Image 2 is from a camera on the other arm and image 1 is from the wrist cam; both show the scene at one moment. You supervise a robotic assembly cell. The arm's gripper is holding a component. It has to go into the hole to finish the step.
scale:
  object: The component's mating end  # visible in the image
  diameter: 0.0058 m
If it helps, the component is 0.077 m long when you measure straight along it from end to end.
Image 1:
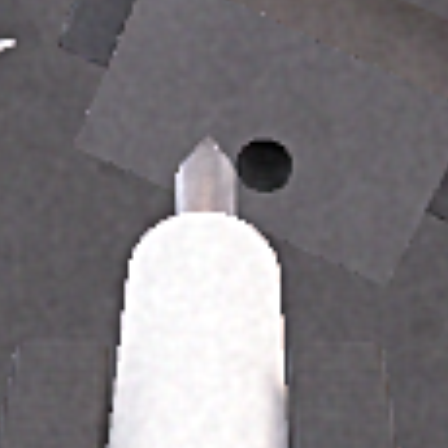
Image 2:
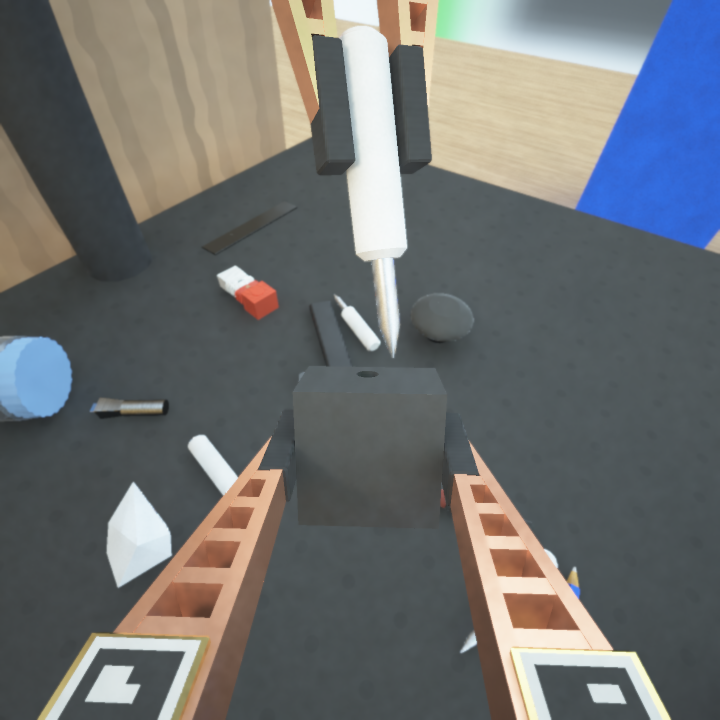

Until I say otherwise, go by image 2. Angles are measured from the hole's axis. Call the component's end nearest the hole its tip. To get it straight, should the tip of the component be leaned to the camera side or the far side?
Lean it 5° to the far side.

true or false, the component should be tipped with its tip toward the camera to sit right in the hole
false

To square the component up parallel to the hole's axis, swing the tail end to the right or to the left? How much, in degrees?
Right, 7 deg

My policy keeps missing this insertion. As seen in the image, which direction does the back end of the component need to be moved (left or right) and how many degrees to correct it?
Right, 7 degrees

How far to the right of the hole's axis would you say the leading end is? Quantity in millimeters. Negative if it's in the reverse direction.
6.9

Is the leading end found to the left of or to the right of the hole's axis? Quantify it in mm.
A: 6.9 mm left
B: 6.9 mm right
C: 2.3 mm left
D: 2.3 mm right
B

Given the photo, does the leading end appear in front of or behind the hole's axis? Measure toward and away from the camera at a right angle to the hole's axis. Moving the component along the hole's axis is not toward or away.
In front

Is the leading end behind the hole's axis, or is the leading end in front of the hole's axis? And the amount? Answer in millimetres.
In front, 1.9 mm
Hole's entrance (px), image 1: (264, 165)
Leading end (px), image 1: (207, 140)
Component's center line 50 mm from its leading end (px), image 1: (199, 429)
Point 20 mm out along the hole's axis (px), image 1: (250, 235)
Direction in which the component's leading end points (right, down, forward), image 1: [0.02, -0.40, 0.92]
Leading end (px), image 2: (392, 357)
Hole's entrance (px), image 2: (367, 374)
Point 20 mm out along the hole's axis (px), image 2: (368, 302)
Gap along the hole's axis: 5.3 mm
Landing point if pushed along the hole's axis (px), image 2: (392, 376)
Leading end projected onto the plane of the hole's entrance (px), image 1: (212, 124)
